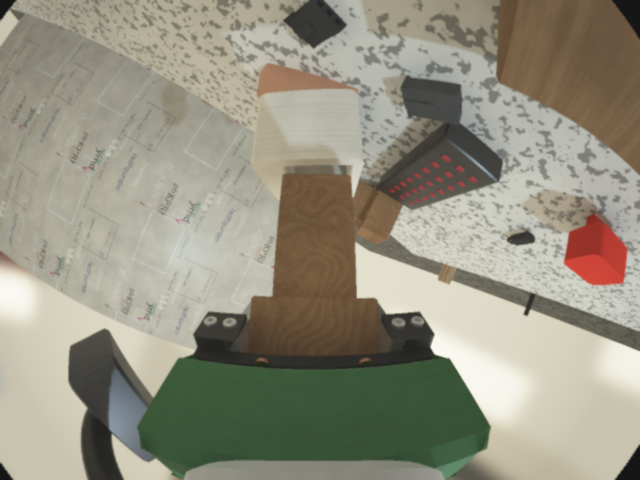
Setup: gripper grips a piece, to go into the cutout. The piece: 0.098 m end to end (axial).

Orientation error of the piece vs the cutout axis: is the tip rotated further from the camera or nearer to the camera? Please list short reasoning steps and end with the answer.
If it were straight, the piece would be seen about 72° from end-on
It's seen about 57° from end-on
Its back end leans 72 - 57 = 15° nearer to the camera, so its tip points further from the camera
Answer: Further
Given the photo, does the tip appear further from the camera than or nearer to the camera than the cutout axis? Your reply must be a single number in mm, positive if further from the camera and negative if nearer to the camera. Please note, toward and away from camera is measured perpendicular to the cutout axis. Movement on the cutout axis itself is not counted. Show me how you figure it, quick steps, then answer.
Tip at (316,191), cutout at (319,177)
Gap along the axis ≈ 9.4 mm
Pushed straight in, it lands at (316,177)
Its miss has a component of 0.9 px nearer to the camera
Scale that way ≈ 0.57 px/mm
Offset = 0.9 / 0.57 = 1.6 mm
Answer: -1.6
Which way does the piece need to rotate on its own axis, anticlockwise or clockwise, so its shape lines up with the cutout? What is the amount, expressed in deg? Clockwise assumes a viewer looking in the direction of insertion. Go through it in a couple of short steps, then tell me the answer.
Across its tip, its midline runs from (287,190) to (345,192)
Matched to the cutout, that would run from (288,191) to (345,190)
So it's rolled about 4° clockwise
Answer: 4° anticlockwise
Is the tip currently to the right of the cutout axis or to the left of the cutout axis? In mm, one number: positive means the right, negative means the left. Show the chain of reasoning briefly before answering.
Tip at (316,191), cutout at (319,177)
Gap along the axis ≈ 9.4 mm
Pushed straight in, it lands at (316,177)
Its miss has a component of 2.6 px to the left
Scale that way ≈ 1.59 px/mm
Offset = 2.6 / 1.59 = 1.6 mm
Answer: -1.6
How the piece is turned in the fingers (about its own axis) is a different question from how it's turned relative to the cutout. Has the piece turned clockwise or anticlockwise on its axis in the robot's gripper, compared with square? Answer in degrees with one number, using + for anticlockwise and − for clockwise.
0
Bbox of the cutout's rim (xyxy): [283, 165, 351, 188]
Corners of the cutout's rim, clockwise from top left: (283,167), (351,165), (347,187), (293,188)
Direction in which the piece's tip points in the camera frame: [0.02, -0.93, 0.36]
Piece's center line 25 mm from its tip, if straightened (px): (316,231)
